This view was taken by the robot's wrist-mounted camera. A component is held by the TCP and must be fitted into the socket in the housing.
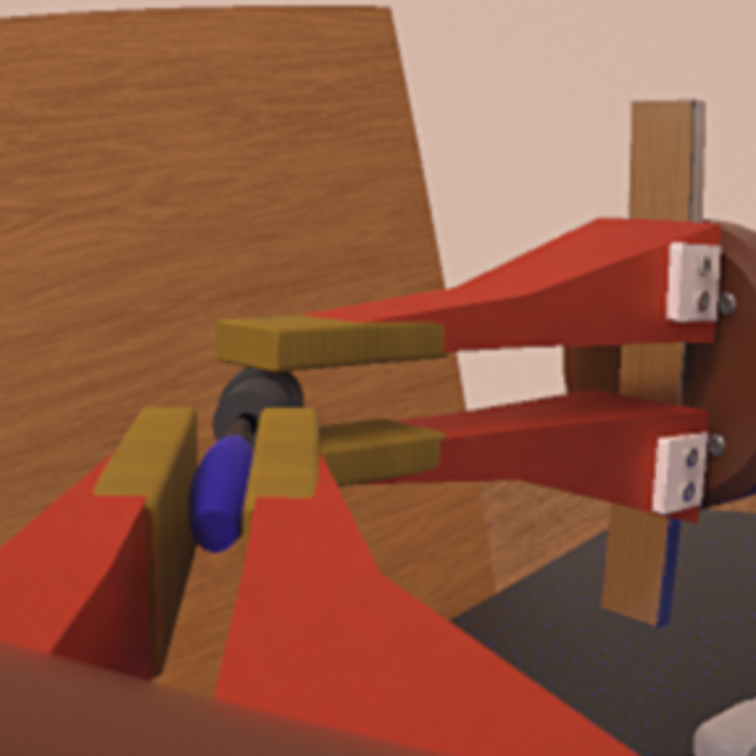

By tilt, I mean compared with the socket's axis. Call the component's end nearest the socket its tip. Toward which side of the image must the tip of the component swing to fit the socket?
Right

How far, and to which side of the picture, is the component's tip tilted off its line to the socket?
5° to the left

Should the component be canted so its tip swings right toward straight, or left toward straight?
Right

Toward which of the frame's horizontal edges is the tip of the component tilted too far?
Toward the top edge

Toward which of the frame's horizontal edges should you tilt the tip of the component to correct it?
Toward the bottom edge

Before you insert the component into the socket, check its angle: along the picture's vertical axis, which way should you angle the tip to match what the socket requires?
Down

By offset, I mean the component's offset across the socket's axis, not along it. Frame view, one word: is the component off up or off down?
up
